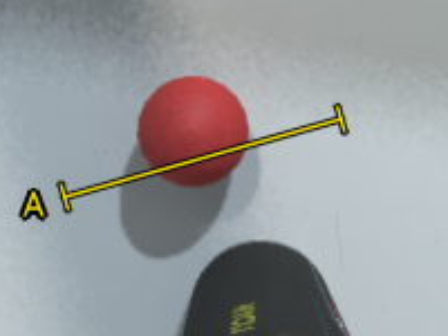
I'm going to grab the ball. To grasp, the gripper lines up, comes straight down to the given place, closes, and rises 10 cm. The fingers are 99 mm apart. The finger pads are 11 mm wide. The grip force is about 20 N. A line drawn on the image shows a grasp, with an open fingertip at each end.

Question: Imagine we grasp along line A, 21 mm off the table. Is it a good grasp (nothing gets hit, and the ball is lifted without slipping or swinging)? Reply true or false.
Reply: true
